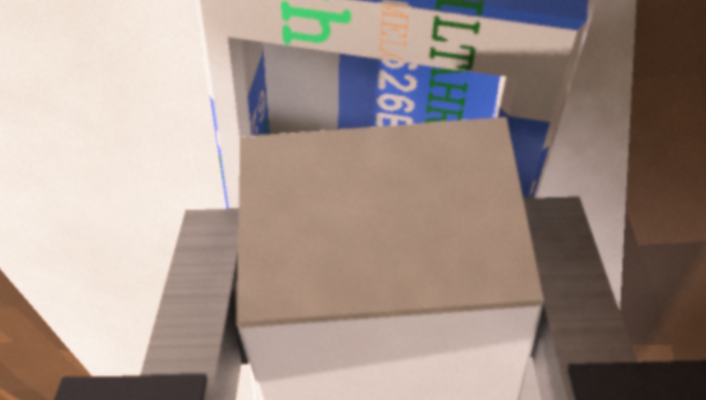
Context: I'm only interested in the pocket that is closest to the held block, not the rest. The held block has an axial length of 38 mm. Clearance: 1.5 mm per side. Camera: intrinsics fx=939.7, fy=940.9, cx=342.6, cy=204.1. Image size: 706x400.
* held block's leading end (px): (375, 202)
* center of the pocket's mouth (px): (365, 151)
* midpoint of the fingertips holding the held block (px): (381, 234)
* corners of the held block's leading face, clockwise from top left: (243, 136), (501, 117), (483, 256), (273, 271)
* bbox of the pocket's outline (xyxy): [238, 46, 505, 238]
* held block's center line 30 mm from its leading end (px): (388, 339)
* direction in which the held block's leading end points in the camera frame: [-0.05, -0.81, 0.58]
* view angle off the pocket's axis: 51°
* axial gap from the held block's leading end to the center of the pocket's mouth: 13.7 mm
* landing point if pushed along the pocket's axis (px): (386, 149)
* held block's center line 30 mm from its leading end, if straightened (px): (347, 336)

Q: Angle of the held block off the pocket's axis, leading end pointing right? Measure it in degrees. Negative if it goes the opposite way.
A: -14

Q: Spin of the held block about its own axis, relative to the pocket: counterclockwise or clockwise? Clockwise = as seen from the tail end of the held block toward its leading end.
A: counterclockwise

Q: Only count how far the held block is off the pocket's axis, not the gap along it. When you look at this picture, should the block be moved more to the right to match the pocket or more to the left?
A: left

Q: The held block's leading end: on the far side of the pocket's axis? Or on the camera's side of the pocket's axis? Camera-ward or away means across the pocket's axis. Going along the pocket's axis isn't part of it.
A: camera's side

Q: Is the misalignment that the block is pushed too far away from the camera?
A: No
